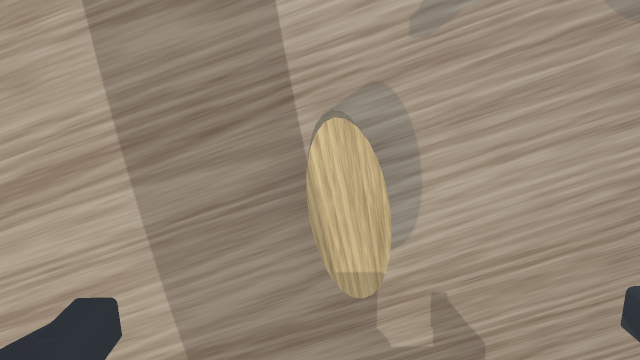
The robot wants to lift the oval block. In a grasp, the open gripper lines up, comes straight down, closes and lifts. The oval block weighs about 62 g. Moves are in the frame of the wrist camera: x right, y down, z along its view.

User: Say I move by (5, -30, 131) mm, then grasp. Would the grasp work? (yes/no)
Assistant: yes

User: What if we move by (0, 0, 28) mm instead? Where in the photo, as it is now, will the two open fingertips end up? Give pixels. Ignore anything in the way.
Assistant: (167, 285) and (551, 277)

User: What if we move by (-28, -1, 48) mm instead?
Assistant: (98, 268) and (428, 261)

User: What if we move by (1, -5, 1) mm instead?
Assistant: (128, 289) and (623, 279)

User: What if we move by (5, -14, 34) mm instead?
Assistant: (191, 229) and (556, 221)

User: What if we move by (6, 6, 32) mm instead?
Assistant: (193, 304) and (566, 296)

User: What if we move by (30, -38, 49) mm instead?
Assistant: (283, 148) and (611, 141)
